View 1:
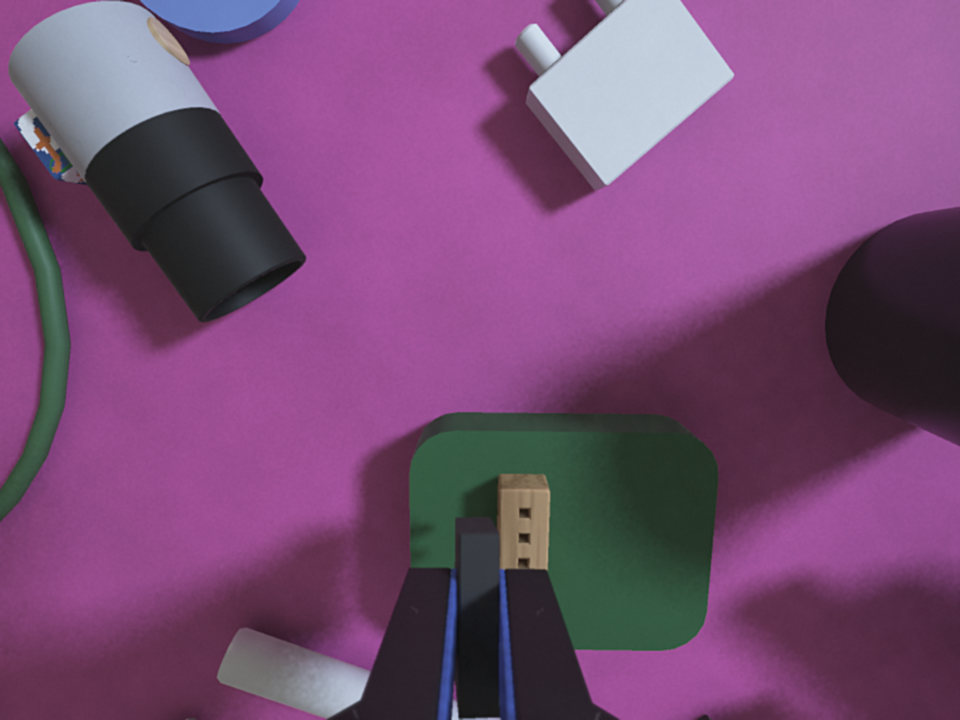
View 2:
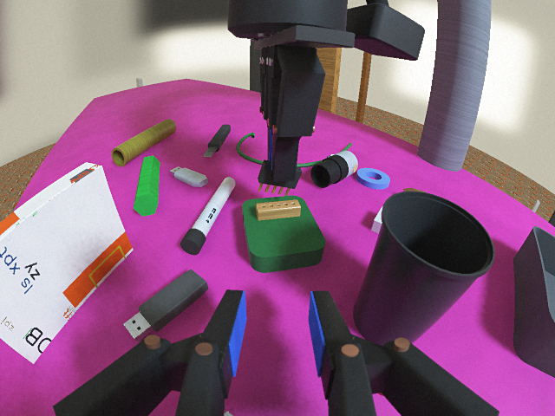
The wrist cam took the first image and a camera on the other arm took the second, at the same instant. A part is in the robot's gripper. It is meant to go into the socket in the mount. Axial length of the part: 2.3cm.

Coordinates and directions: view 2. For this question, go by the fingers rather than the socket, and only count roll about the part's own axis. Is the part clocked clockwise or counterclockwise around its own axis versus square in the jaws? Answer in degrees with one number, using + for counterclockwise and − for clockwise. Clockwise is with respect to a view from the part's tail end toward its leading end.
1
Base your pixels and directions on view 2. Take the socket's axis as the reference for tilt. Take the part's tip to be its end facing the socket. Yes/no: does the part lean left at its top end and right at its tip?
no
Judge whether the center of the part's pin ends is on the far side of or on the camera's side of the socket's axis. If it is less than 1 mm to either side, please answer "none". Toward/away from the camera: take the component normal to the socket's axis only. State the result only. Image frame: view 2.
Far side
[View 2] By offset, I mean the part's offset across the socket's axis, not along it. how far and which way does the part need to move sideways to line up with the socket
4.1 mm right
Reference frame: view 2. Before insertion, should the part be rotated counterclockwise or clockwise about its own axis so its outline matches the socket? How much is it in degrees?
0 degrees
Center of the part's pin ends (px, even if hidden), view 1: (469, 582)
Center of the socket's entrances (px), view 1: (522, 563)
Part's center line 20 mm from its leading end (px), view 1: (477, 618)
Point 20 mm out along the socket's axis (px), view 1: (531, 629)
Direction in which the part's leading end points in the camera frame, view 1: [-0.08, 0.10, 0.99]
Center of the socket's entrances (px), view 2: (278, 204)
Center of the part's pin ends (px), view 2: (272, 192)
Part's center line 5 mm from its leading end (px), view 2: (275, 187)
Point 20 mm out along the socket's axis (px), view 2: (279, 179)
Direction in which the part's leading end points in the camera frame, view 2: [-0.32, 0.76, 0.56]
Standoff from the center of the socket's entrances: 3.6 mm
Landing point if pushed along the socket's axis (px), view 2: (272, 197)
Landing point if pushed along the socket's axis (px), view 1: (469, 572)
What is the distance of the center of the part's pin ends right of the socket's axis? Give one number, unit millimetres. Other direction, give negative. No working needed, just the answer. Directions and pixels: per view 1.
-10.3
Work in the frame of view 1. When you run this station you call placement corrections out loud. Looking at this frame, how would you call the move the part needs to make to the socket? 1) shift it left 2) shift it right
2
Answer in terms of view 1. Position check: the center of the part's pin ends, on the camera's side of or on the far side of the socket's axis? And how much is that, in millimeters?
Far side, 1.3 mm
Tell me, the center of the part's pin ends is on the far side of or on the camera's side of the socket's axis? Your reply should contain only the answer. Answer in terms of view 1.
Far side
